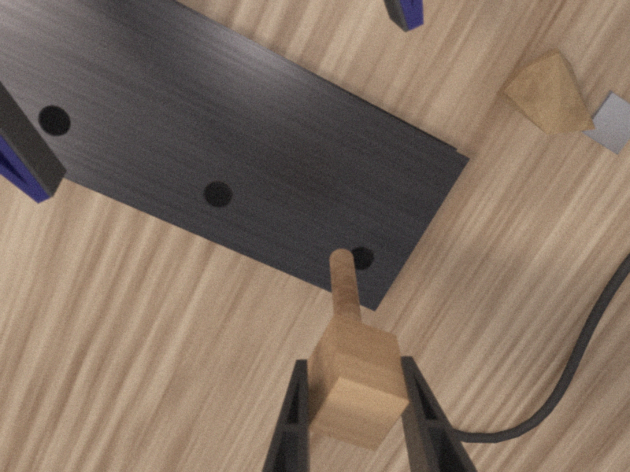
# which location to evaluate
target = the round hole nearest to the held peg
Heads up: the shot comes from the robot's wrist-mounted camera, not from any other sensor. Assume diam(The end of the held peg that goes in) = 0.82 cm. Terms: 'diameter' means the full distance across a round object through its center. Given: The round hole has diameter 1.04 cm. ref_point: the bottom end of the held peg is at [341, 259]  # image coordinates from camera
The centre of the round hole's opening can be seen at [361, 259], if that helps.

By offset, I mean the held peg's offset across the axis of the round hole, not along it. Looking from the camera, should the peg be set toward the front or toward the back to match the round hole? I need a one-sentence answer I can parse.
It should be set toward the back.

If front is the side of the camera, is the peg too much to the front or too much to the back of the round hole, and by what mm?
Too much to the front, 18 mm.

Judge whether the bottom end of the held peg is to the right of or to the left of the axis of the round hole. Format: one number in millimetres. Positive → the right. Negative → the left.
-7

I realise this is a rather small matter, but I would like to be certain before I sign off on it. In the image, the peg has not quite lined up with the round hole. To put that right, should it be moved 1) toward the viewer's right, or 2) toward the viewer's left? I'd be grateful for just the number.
1

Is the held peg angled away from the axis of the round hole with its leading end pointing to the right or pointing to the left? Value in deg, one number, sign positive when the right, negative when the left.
6

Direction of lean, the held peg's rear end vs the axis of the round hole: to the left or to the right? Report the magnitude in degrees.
6° left

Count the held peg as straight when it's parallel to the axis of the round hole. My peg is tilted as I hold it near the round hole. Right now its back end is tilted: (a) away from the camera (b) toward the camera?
a

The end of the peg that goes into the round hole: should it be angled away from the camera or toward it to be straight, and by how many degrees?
Away from the camera, 5°

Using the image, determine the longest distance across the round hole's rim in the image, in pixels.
25

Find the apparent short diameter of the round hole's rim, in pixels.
23

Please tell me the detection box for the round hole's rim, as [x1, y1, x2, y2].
[348, 247, 373, 270]

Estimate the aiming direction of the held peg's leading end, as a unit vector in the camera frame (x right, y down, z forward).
[0.00, -0.48, 0.88]

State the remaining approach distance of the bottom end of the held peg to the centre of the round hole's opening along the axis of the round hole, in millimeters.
32 mm

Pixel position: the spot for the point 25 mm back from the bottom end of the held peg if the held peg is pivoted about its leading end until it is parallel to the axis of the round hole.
[352, 292]

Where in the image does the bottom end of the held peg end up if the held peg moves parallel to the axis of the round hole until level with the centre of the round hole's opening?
[330, 225]
